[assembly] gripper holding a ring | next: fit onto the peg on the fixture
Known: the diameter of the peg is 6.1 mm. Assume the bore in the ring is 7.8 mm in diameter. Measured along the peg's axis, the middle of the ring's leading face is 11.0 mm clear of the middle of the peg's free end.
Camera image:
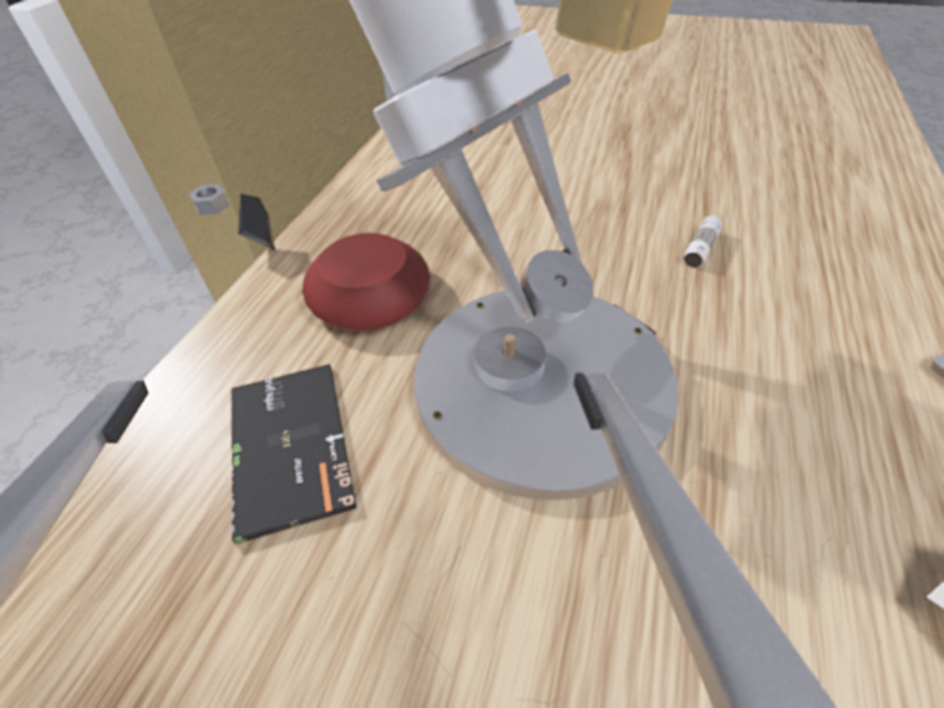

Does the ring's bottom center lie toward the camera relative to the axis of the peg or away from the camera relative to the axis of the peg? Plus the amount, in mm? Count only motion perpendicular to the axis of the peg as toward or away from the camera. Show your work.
Bottom at [552, 290], peg at [510, 337]
Gap along the axis ≈ 11.0 mm
Pushed straight on, it lands at [551, 304]
Its miss has a component of 35.1 px away from the camera
Scale that way ≈ 1.22 px/mm
Offset = 35.1 / 1.22 = 28.8 mm
So: 28.8 mm away
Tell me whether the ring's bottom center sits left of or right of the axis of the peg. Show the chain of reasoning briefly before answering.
Bottom at [552, 290], peg at [510, 337]
Gap along the axis ≈ 11.0 mm
Pushed straight on, it lands at [551, 304]
Its miss has a component of 38.6 px right
Scale that way ≈ 1.76 px/mm
Offset = 38.6 / 1.76 = 21.9 mm
So: right
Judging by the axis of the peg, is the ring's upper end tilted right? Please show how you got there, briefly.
Bottom at [552, 290]
10 mm back along its center line: [560, 281]
If it were straight, that would be at [554, 276]
The difference has a component of 6.8 px right
At about 1.82 px/mm, that's 6.8 / 1.82 = 3.7 mm
Its upper end leans asin(3.7 / 10) = 22° that way, so its bottom points left
So: yes
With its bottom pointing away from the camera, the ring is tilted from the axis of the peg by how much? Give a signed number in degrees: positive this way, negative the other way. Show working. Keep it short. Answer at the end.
Bottom at [552, 290]
10 mm back along its center line: [560, 281]
If it were straight, that would be at [554, 276]
The difference has a component of 2.6 px toward the camera
At about 1.16 px/mm, that's 2.6 / 1.16 = 2.2 mm
Its upper end leans asin(2.2 / 10) = 13° that way, so its bottom points away from the camera
So: 13
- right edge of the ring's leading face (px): [584, 299]
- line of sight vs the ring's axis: 42 deg
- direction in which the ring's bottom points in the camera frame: [-0.32, 0.42, 0.85]
